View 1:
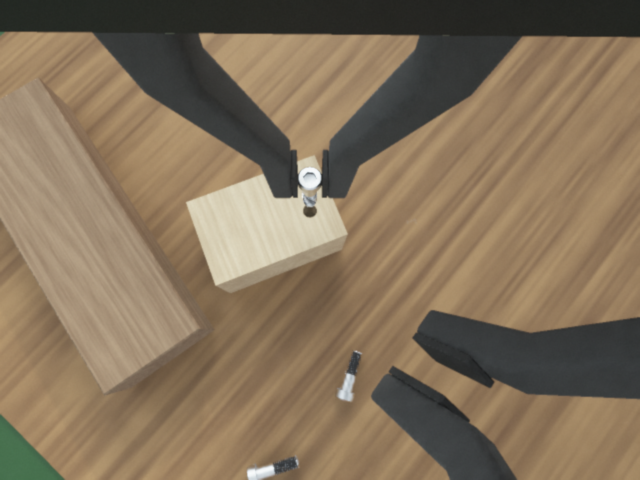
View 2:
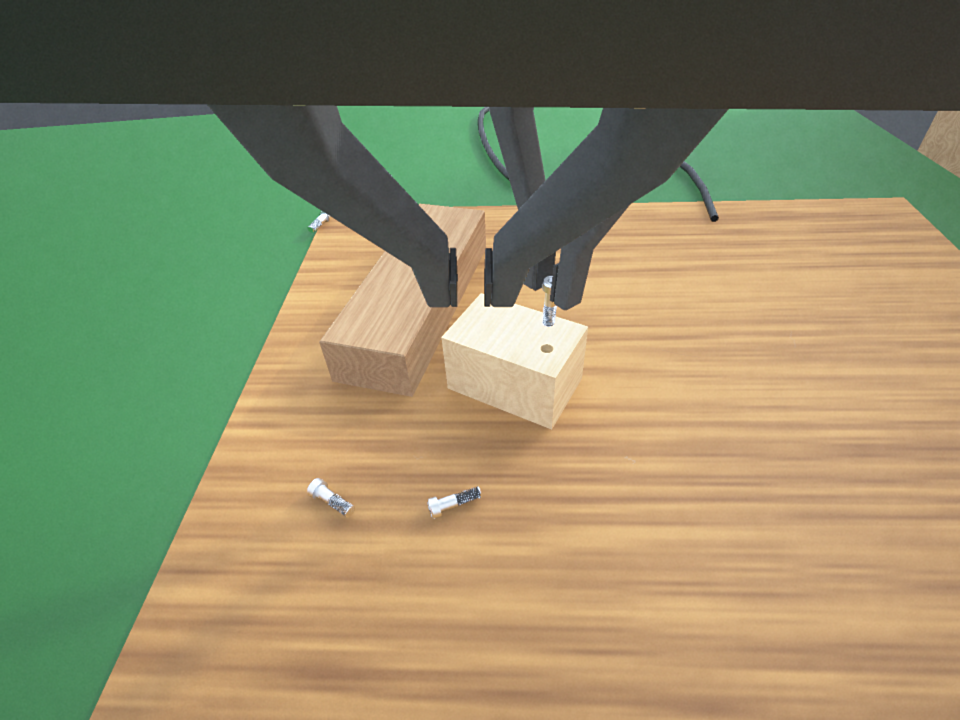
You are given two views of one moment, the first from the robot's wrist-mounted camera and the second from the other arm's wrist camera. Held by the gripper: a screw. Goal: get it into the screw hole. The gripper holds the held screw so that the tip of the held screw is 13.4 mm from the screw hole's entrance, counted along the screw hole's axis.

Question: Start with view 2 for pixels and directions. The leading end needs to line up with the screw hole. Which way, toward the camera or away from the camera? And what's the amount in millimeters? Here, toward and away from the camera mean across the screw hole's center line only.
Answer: 0.1 mm toward
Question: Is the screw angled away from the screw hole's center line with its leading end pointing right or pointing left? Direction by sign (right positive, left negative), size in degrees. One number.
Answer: -3
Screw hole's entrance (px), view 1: (309, 210)
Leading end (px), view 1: (309, 200)
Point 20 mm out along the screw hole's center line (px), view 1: (309, 195)
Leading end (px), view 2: (548, 323)
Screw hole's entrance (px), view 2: (546, 348)
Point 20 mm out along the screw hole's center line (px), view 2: (548, 310)
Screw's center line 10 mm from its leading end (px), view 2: (550, 302)
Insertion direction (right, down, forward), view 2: [0.04, 0.72, 0.69]
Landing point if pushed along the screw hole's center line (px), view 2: (546, 348)
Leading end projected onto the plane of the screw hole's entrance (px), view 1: (309, 210)
